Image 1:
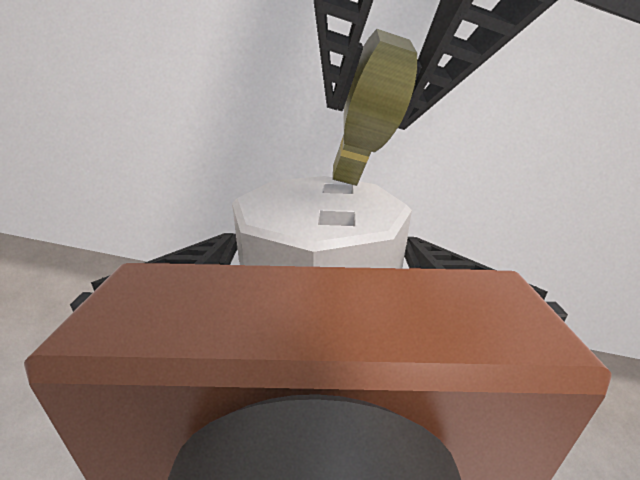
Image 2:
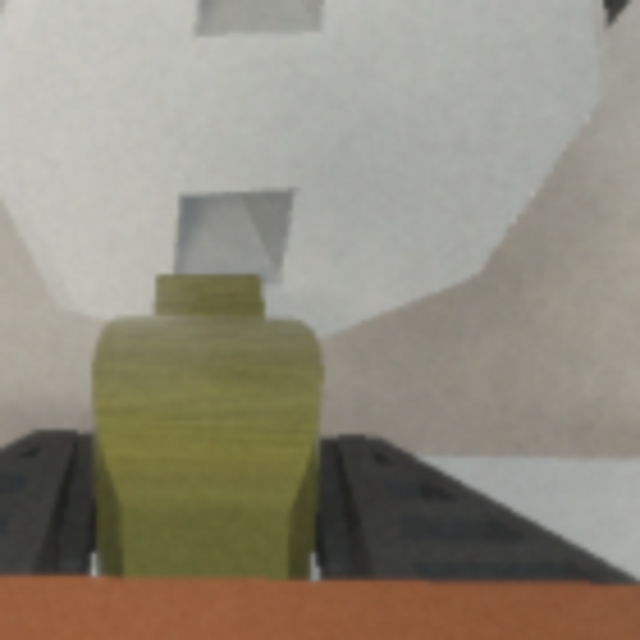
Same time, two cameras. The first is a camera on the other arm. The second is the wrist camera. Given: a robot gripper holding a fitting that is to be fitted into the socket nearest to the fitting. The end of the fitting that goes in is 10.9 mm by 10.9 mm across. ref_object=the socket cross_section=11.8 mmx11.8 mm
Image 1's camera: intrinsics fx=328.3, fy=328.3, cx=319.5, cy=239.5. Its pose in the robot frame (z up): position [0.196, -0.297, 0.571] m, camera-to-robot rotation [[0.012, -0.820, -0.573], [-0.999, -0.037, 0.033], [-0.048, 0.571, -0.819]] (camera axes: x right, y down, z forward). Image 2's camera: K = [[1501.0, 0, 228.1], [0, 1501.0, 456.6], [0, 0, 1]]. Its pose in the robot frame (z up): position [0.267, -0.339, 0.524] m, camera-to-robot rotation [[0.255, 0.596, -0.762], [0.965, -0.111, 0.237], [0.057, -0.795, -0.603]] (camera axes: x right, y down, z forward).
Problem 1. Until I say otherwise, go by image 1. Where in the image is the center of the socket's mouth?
(338, 188)
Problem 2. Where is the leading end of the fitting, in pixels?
(344, 176)
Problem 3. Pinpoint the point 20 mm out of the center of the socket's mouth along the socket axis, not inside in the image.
(340, 138)
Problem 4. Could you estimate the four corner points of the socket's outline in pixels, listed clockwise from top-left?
(324, 183), (352, 184), (352, 193), (322, 192)
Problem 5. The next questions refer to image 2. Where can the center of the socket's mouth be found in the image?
(233, 242)
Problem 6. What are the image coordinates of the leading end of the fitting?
(208, 321)
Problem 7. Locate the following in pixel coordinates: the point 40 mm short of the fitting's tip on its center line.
(205, 514)
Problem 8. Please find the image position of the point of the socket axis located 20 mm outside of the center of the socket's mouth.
(286, 367)
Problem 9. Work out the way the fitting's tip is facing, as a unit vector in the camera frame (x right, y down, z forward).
[-0.01, -0.47, 0.88]
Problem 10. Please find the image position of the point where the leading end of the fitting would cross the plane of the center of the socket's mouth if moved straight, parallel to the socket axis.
(202, 304)
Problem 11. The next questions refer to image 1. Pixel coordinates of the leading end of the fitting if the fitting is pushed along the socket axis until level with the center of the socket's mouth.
(344, 182)
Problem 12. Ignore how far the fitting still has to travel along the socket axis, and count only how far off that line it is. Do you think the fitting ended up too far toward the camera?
No
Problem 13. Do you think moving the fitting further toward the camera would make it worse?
No
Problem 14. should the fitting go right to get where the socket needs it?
no
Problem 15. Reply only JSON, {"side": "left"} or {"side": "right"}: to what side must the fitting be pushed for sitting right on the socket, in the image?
{"side": "left"}
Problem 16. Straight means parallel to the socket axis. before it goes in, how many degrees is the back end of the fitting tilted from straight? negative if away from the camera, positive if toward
+16°
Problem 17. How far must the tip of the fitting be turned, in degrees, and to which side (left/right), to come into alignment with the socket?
15 degrees, right
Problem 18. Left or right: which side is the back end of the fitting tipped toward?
Right
